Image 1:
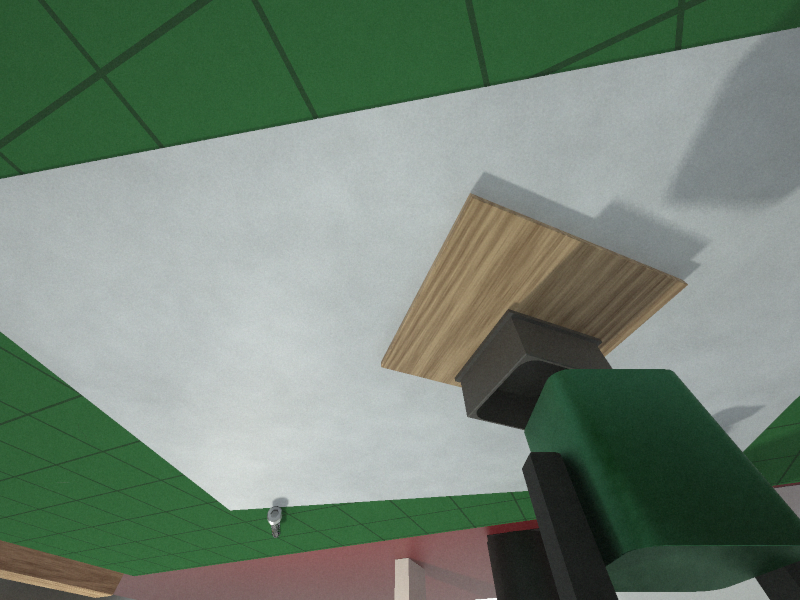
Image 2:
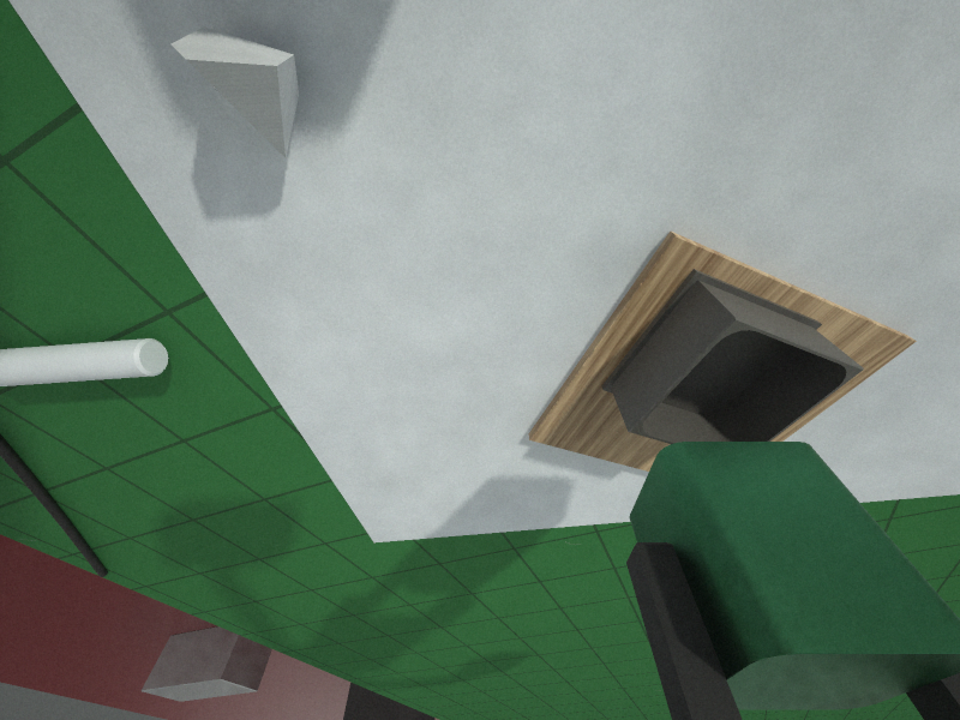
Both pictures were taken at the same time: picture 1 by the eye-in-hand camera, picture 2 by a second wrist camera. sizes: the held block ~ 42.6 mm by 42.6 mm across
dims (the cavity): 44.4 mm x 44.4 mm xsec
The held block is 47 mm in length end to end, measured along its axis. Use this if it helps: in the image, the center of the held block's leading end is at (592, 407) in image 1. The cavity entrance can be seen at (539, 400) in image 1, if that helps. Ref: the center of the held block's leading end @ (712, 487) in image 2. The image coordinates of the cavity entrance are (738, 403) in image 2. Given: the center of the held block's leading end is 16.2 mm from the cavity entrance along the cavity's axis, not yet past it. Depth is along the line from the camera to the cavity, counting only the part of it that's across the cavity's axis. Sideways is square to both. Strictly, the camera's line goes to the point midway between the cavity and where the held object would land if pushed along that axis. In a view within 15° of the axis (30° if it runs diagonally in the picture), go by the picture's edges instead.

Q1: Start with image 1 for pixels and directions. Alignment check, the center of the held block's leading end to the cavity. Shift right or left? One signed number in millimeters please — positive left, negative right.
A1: 17.3
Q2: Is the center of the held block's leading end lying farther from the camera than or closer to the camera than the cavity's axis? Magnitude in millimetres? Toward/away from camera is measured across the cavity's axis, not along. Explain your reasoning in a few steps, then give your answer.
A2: Image 1: leading end at (592, 407), cavity at (539, 400)
Image 2: leading end at (712, 487), cavity at (738, 403)
Let g be the gap along the axis, d the offset away from image 1's camera, and s the offset to the right in image 1
s ≈ 17.3 mm
In image 1 it looks 6.7 mm out along the axis: 0.85 g + 0.52 d - 0.03 s = 6.7
In image 2 it looks 18.0 mm out along the axis: 0.81 g - 0.58 d - 0.14 s = 18.0
Solving: g = 16.2 mm, d = -12.6 mm
Final answer: Closer, 12.6 mm
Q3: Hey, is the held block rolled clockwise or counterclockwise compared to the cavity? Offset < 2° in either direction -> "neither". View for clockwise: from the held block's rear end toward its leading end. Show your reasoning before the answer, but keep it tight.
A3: Across its leading end, its midline runs from (534, 407) to (651, 407)
Matched to the cavity, that would run from (544, 394) to (637, 419)
So it's rolled about 21° counterclockwise
Final answer: Counterclockwise
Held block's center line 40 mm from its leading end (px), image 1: (664, 539)
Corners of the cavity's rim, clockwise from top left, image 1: (527, 356), (616, 382), (549, 435), (470, 416)
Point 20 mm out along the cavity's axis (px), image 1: (557, 444)
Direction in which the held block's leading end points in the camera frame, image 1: [0.00, -0.62, 0.79]
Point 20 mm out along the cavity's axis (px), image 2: (779, 456)
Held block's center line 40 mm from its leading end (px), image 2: (798, 646)
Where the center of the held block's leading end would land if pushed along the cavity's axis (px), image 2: (689, 445)
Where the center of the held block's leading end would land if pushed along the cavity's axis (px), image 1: (573, 371)
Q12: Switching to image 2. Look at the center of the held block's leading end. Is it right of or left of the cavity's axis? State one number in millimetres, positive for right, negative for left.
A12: -18.9
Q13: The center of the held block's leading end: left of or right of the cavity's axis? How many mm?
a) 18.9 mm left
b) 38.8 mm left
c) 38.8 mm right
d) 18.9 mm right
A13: a
